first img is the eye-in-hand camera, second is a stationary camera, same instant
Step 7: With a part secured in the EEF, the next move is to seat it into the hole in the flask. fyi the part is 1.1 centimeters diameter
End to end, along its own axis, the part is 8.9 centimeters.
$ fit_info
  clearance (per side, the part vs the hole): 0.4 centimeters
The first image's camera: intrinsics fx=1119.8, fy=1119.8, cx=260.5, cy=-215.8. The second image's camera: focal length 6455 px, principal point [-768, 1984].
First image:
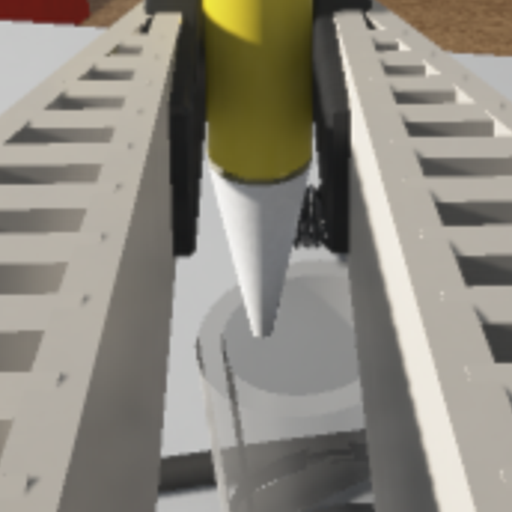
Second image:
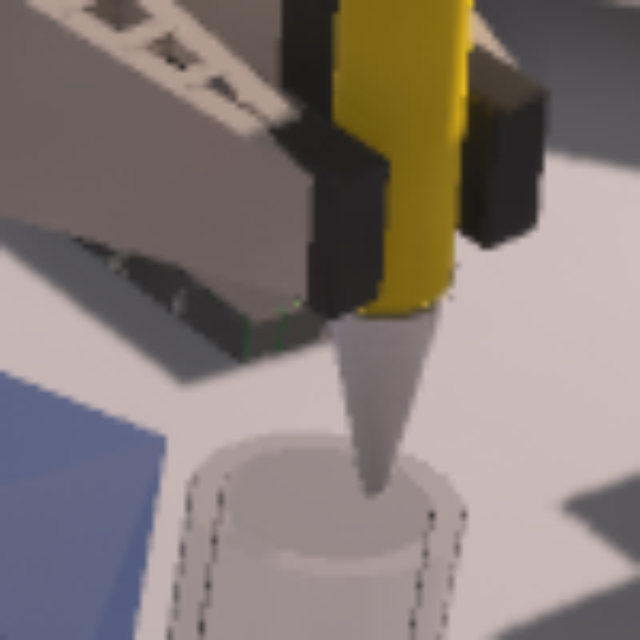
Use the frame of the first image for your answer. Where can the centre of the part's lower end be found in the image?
[262, 330]
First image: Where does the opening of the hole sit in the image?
[307, 330]
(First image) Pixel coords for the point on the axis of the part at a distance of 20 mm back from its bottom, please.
[260, 163]
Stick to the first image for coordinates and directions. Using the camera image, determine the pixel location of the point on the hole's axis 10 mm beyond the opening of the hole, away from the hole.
[296, 248]
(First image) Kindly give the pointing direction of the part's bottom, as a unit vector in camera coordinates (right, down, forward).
[0.01, 0.98, 0.20]
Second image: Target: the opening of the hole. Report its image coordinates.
[326, 502]
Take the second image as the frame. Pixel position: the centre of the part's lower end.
[373, 488]
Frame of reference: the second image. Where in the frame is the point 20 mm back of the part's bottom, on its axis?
[386, 292]
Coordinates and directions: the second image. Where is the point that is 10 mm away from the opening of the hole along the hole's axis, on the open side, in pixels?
[343, 402]
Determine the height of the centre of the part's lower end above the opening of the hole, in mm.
0.3
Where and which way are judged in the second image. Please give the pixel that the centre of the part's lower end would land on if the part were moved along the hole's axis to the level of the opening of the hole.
[373, 491]
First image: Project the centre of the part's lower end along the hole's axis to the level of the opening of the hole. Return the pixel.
[263, 333]
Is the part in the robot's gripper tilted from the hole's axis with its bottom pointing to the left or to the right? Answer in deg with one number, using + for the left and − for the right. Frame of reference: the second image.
-5
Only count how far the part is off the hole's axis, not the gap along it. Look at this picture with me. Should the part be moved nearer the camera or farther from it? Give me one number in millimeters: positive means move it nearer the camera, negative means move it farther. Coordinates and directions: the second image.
+3.1 mm
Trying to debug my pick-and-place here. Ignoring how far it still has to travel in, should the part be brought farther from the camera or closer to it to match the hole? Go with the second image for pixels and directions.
Closer
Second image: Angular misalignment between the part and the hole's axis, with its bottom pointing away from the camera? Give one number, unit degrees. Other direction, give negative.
5
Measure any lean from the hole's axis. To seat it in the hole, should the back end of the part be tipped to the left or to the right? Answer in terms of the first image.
left
